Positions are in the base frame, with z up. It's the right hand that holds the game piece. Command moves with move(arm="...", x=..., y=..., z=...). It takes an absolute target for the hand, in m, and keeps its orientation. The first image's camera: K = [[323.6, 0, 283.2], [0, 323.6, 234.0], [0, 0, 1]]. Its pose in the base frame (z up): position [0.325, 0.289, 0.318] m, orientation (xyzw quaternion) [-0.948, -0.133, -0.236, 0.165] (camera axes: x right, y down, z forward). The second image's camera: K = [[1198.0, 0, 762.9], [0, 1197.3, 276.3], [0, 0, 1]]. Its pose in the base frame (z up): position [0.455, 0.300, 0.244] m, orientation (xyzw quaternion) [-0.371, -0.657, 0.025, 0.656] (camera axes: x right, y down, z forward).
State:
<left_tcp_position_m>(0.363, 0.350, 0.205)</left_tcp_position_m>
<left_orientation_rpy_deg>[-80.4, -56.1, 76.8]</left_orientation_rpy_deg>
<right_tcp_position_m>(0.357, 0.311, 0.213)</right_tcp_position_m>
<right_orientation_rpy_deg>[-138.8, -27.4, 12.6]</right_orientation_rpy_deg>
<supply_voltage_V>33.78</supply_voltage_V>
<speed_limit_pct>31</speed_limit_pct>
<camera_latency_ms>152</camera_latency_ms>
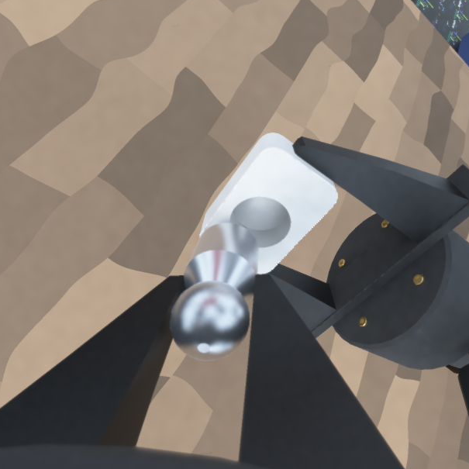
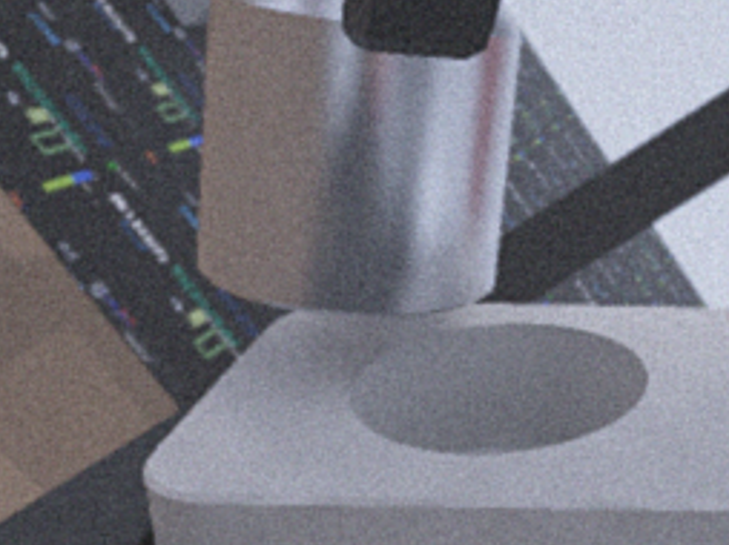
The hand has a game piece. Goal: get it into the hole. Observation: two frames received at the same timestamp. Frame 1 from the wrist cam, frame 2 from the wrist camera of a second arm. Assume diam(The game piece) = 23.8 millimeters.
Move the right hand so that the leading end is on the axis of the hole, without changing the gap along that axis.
move(arm="right", x=0.364, y=0.318, z=0.224)
